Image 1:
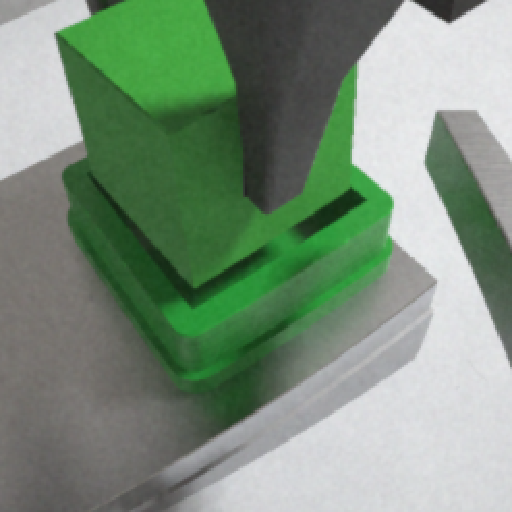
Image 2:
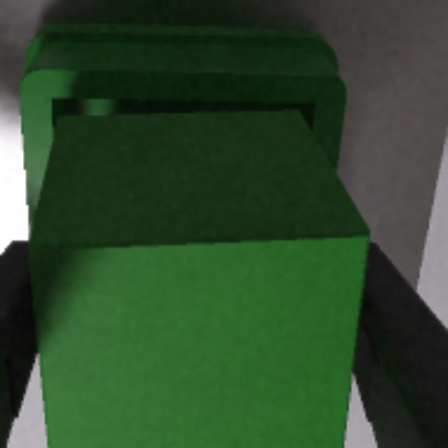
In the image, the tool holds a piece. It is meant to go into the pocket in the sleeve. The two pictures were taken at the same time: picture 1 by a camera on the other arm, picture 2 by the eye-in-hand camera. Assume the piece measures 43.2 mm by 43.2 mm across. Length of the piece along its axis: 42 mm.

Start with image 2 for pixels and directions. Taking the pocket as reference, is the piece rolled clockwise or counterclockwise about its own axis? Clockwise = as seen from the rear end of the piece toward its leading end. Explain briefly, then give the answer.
Across its leading end, its midline runs from (69, 219) to (288, 211)
Matched to the pocket, that would run from (69, 217) to (287, 214)
So it's rolled about 2° counterclockwise
Answer: counterclockwise
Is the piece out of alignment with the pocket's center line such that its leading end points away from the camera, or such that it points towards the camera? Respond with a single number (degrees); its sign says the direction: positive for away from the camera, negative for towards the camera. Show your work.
Leading end at (180, 215)
30 mm back along its center line: (193, 318)
If it were straight, that would be at (183, 317)
The difference has a component of 0.7 px away from the camera
At about 5.31 px/mm, that's 0.7 / 5.31 = 0.1 mm
Its rear end leans asin(0.1 / 30) = 0° that way
Answer: 0
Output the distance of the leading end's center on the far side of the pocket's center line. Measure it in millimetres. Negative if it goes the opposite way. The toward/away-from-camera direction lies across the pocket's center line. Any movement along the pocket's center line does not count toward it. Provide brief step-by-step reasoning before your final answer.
Image 2: leading end at (180, 215), pocket at (181, 215)
Image 1: leading end at (217, 183), pocket at (222, 187)
Let g be the gap along the axis, d the offset away from image 2's camera, and s the offset to the right in image 2
s ≈ -0.2 mm
In image 2 it looks 0.0 mm out along the axis: 0.51 g + 0.86 d = 0.0
In image 1 it looks -1.0 mm across the axis (right is positive): 0.81 d - 0.58 s = -1.0
Solving: g = 2.3 mm, d = -1.4 mm
Answer: -1.4
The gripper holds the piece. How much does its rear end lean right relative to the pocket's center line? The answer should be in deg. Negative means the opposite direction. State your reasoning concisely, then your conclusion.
Leading end at (180, 215)
30 mm back along its center line: (193, 318)
If it were straight, that would be at (183, 317)
The difference has a component of 9.6 px right
At about 6.56 px/mm, that's 9.6 / 6.56 = 1.5 mm
Its rear end leans asin(1.5 / 30) = 3° that way, so its leading end points left
Answer: 3
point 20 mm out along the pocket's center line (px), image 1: (217, 124)
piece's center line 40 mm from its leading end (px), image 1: (200, 38)
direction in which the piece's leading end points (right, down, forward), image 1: [0.16, 0.76, 0.63]
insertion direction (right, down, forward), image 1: [0.14, 0.73, 0.67]
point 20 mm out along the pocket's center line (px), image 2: (183, 276)
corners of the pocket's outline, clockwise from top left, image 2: (51, 97), (316, 103), (292, 316), (61, 315)
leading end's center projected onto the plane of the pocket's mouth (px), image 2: (179, 209)
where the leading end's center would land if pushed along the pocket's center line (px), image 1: (218, 190)
